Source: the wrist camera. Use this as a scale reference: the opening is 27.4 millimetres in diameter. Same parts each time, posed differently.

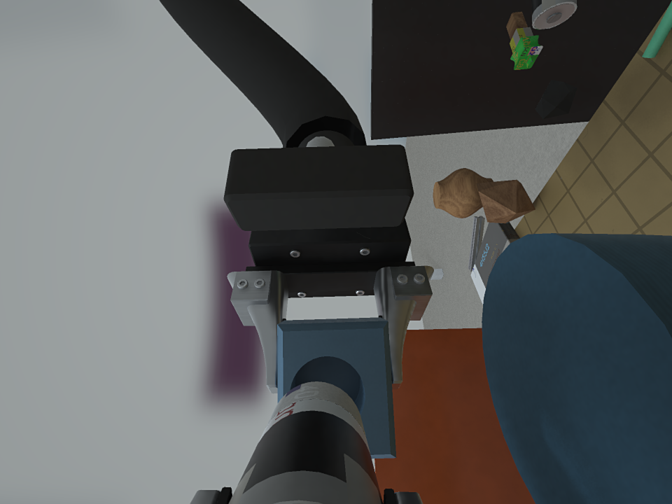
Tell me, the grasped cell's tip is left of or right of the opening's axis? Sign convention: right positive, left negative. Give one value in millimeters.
-2.8
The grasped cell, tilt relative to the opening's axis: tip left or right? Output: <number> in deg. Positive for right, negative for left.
0
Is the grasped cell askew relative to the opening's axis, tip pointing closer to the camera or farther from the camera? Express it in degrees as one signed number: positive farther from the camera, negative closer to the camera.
0

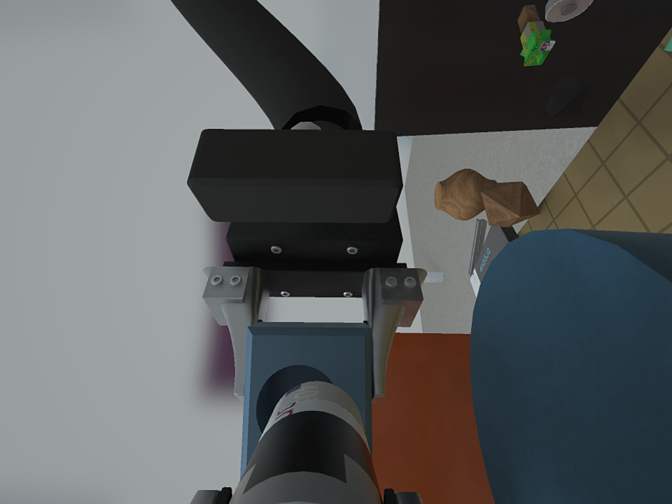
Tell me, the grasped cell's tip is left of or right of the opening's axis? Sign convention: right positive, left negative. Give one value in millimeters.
6.4
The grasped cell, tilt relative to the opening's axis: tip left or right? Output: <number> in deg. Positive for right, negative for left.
0
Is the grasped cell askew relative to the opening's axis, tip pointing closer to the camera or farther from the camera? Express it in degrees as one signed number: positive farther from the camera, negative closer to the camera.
0

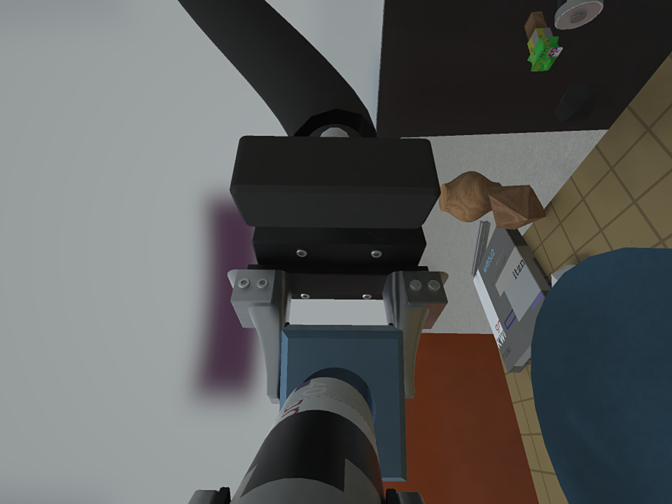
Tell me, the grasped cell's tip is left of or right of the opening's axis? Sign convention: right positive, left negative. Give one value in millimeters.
-2.7
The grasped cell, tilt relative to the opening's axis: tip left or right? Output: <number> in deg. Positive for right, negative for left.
5
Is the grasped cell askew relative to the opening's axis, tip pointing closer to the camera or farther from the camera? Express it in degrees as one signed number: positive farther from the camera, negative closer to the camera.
-2

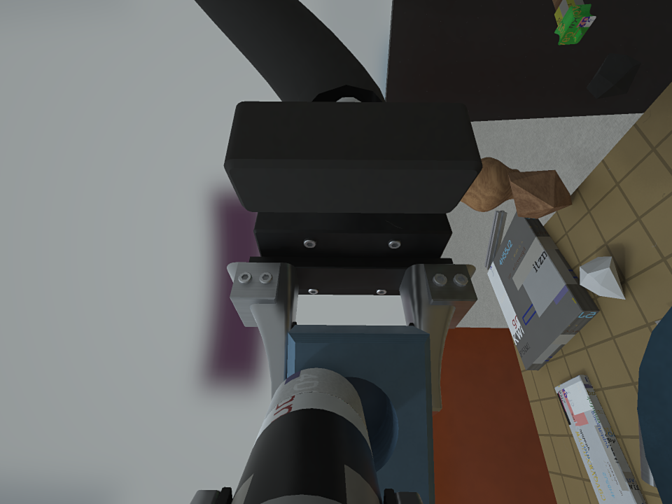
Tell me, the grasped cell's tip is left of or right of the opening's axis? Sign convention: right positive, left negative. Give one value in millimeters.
-9.4
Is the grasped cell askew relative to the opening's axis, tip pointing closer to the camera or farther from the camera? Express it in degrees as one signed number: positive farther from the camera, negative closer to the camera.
-6

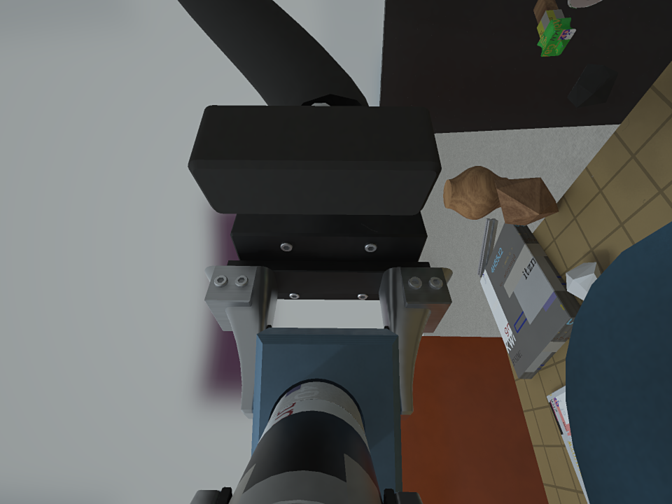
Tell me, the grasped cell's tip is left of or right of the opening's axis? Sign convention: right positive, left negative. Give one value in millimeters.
0.0
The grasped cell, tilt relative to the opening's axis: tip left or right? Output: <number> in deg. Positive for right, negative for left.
0
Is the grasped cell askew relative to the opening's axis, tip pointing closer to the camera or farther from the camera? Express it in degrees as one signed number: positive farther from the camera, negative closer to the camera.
0

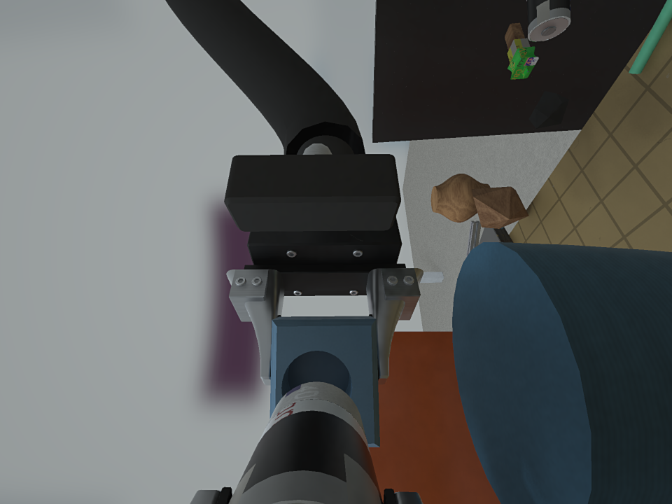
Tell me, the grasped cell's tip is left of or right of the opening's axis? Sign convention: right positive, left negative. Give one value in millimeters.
1.5
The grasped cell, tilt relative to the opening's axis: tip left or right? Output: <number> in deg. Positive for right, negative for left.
0
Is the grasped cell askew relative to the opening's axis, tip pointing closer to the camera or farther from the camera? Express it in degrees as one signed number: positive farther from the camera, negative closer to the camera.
0

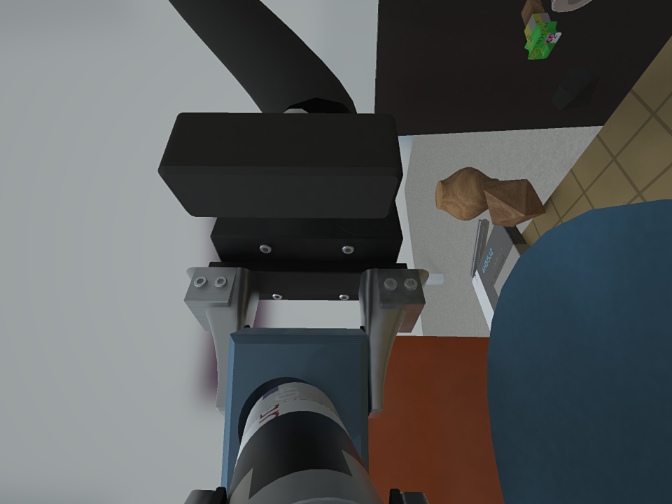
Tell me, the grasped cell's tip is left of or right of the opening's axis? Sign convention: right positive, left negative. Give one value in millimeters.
2.3
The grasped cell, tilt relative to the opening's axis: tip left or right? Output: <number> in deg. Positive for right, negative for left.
-9
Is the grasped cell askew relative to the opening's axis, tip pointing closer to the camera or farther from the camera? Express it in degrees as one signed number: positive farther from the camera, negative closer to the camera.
3

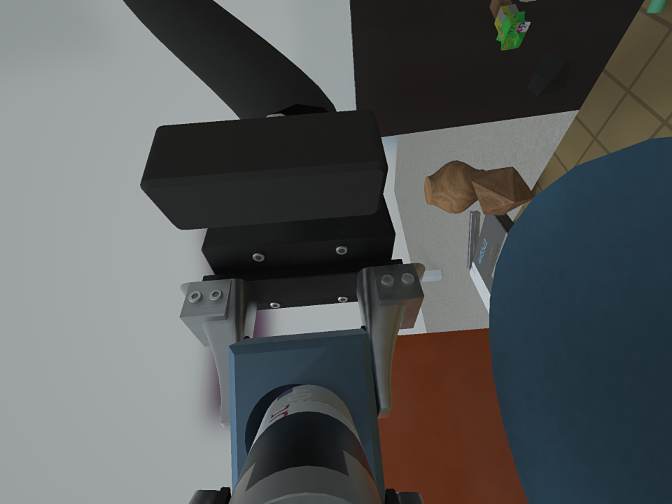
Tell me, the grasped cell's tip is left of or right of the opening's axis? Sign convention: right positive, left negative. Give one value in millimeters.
3.6
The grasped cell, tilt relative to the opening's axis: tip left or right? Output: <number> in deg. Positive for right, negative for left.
-4
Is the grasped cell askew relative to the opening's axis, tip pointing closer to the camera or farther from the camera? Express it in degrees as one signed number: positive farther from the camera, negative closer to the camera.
1
